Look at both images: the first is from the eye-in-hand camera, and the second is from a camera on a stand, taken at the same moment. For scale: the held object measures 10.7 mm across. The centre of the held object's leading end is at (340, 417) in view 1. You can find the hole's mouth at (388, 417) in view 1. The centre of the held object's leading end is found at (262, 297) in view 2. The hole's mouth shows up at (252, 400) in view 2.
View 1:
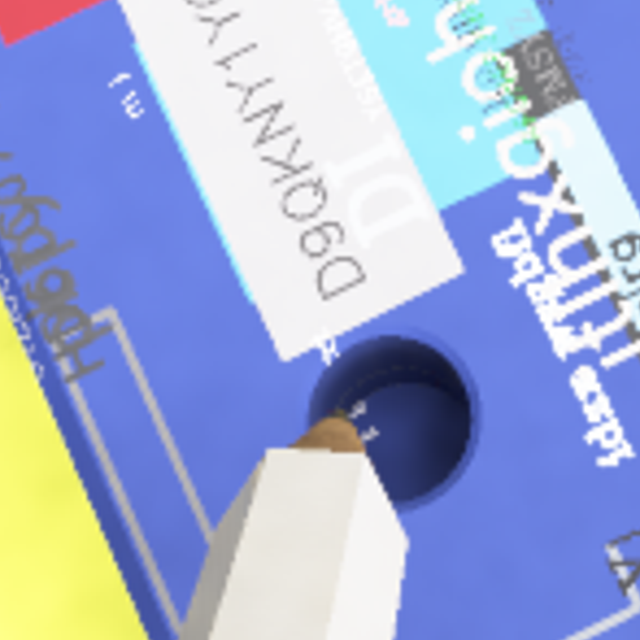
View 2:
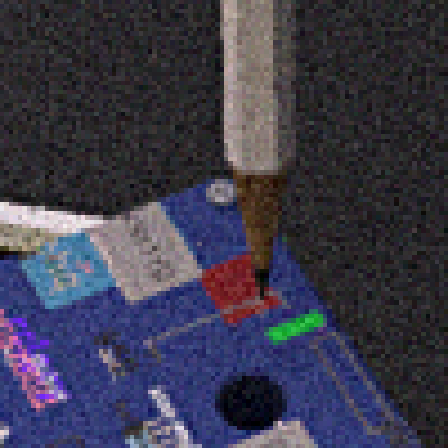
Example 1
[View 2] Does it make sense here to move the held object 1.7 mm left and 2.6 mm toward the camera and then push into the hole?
Not yet. Tilt the held object's upper end 21 deg toward the camera, pivoting on its leading end. Then make that move, and slide it straight in.
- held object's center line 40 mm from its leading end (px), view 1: (290, 621)
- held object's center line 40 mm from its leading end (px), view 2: (258, 69)
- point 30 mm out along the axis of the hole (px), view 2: (251, 283)
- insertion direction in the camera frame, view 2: [0.00, 0.67, 0.74]
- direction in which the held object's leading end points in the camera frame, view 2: [0.02, 0.89, 0.45]
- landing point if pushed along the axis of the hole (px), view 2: (262, 388)
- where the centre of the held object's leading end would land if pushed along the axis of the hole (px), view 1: (362, 456)

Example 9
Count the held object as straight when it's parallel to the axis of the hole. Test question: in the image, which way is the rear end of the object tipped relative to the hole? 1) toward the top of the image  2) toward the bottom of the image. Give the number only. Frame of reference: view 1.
2
